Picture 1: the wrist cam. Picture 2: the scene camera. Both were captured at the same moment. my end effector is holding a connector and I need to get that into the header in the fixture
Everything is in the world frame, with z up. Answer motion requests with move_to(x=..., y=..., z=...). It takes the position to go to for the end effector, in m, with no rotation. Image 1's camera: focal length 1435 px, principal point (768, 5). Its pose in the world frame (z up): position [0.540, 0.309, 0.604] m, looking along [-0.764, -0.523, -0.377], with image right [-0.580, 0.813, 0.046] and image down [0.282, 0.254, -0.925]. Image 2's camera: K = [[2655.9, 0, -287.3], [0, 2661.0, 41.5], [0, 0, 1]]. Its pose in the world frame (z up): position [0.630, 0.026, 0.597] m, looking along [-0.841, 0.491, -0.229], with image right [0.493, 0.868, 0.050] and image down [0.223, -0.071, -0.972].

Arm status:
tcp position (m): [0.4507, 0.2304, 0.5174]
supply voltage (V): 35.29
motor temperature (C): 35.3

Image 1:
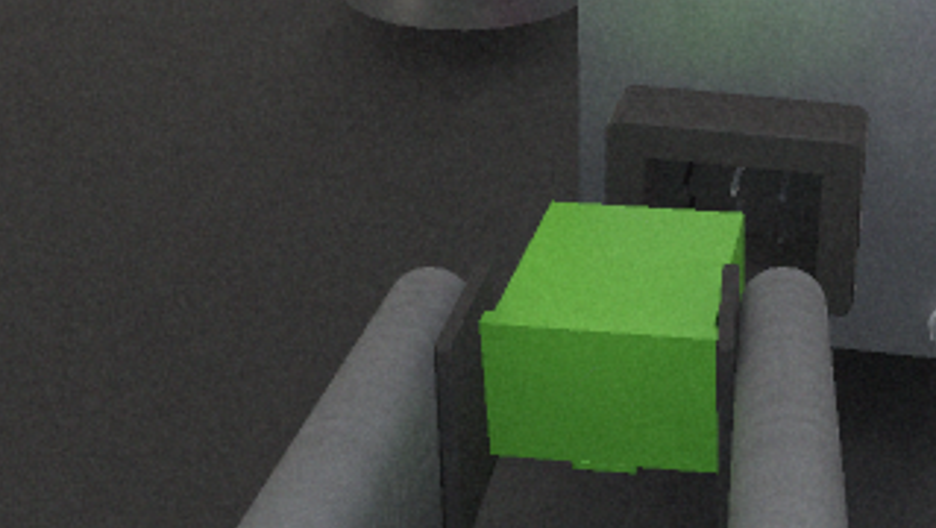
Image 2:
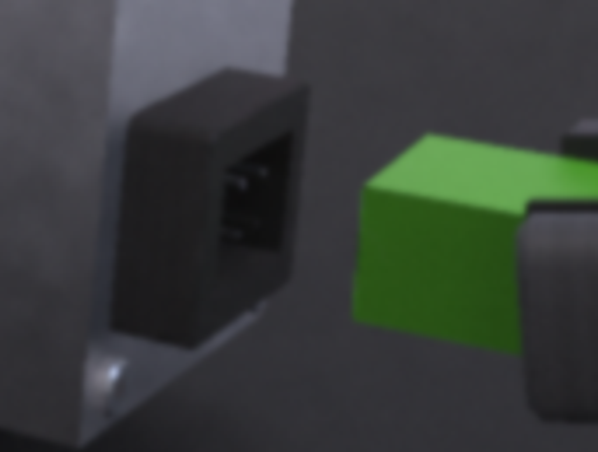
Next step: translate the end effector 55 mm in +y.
move_to(x=0.4507, y=0.2854, z=0.5174)
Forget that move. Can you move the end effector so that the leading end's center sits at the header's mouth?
move_to(x=0.4327, y=0.2282, z=0.5138)
